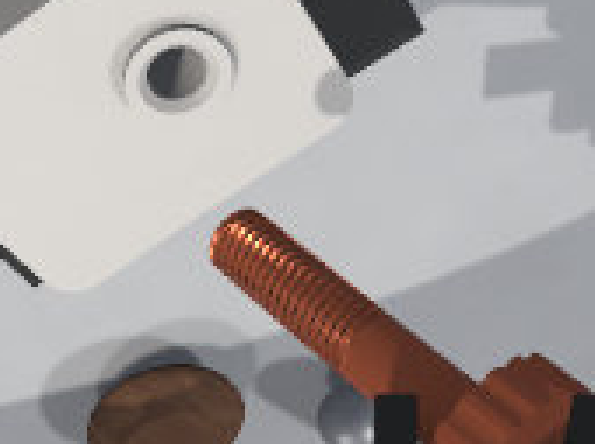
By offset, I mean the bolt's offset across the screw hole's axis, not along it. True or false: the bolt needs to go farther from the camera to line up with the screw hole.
False
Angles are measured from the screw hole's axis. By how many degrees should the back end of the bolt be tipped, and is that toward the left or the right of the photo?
22°, toward the left.
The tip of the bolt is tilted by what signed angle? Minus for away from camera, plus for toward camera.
+4°
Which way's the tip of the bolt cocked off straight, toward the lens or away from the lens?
Toward
